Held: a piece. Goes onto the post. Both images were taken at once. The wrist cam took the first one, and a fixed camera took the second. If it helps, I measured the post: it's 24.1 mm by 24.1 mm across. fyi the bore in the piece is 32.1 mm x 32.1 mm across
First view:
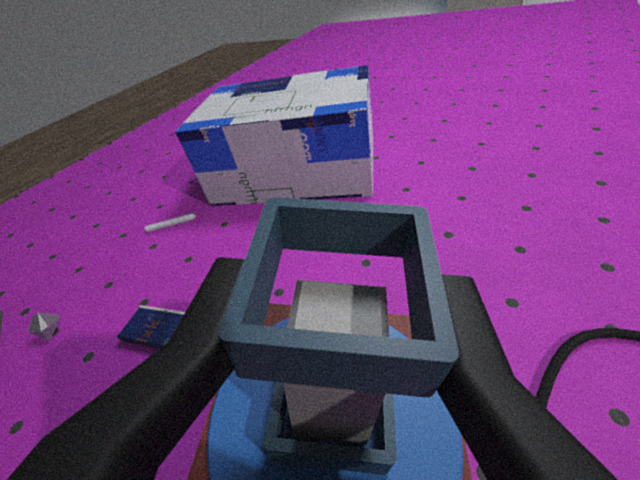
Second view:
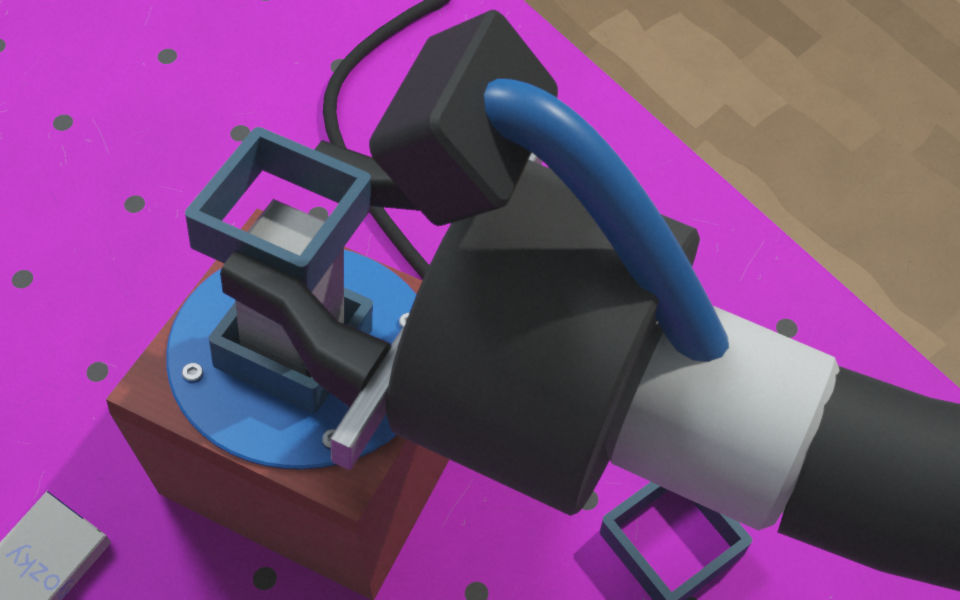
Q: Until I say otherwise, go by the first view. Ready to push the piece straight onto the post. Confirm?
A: Yes. It's lined up and straight, so push it straight on.
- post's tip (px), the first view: [338, 317]
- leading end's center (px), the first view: [338, 303]
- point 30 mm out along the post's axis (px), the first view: [345, 222]
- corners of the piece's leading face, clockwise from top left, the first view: [273, 240], [413, 249], [436, 399], [233, 378]
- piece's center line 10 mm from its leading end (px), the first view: [340, 276]
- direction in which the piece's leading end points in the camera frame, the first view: [0.00, 0.72, 0.70]
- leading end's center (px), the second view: [281, 227]
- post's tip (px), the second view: [287, 237]
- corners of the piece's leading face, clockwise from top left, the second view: [259, 159], [372, 208], [305, 301], [187, 247]
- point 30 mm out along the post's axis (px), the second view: [283, 168]
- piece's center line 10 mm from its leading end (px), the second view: [280, 205]
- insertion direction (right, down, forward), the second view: [-0.08, 0.59, 0.80]
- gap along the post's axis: 3.7 mm
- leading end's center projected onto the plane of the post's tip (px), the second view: [281, 235]
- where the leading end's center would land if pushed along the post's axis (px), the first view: [337, 312]
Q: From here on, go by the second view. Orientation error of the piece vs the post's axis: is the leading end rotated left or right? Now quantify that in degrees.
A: 0°
